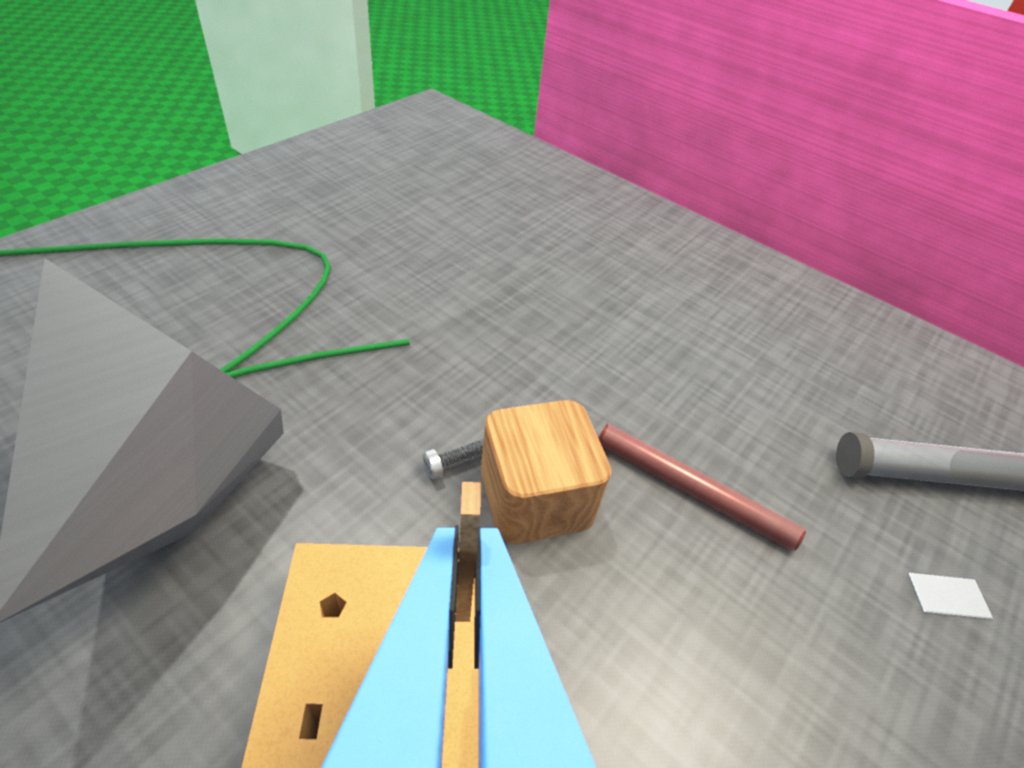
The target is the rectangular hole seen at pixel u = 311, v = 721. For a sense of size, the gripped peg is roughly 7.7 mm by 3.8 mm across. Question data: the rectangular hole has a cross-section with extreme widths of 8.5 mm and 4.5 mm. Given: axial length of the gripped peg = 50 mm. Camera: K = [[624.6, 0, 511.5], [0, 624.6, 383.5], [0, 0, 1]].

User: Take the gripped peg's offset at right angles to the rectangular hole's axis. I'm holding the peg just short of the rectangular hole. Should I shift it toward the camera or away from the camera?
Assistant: I should shift it toward the camera.
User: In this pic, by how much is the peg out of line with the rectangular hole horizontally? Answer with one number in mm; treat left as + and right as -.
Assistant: -42 mm
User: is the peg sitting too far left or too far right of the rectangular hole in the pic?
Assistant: too far right
